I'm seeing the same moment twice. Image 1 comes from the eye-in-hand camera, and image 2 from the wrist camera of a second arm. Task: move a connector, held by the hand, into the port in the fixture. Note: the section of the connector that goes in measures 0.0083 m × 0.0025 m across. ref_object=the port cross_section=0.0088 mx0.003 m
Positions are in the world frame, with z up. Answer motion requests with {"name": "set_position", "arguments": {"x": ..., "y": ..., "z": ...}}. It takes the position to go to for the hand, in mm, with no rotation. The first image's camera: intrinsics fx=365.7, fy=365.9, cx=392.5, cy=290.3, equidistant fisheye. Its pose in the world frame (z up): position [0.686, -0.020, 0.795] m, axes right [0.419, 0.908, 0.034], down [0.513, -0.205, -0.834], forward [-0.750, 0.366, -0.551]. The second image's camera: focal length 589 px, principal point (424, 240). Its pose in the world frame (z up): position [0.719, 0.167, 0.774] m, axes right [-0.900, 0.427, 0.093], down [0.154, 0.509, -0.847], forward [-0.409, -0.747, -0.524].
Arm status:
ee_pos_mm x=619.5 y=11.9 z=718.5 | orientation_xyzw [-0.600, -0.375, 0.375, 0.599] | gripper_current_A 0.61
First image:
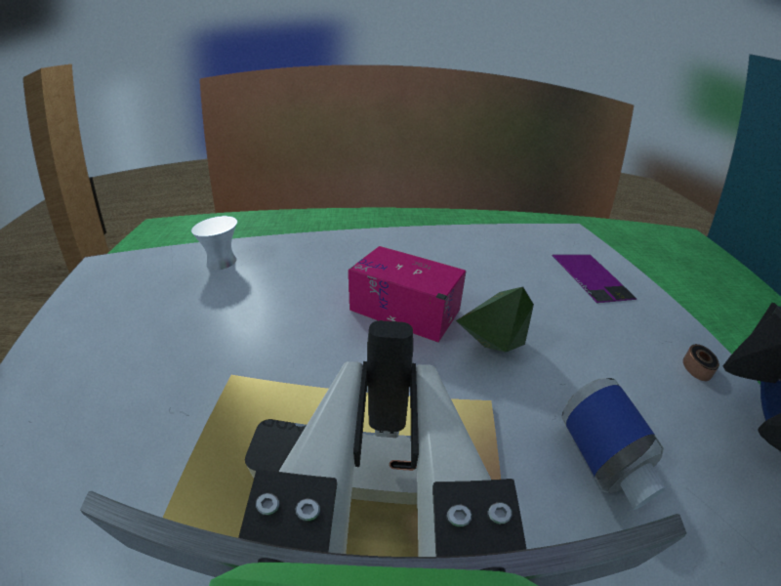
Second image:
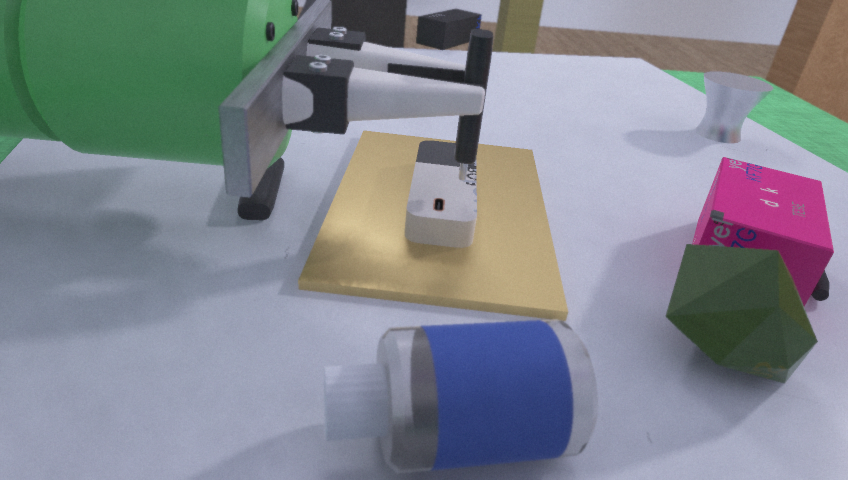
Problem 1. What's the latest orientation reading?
[-0.600, -0.375, 0.375, 0.599]

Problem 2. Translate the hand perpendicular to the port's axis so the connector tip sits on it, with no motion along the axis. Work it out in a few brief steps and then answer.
Now at x=619.5 y=11.9 z=718.5
Move by x=9.1 y=2.3 z=0.0
x: 619.5 + 9.1 = 628.6
y: 11.9 + 2.3 = 14.2
z: 718.5 + 0.0 = 718.5
Answer: {"name": "set_position", "arguments": {"x": 628.6, "y": 14.2, "z": 718.5}}
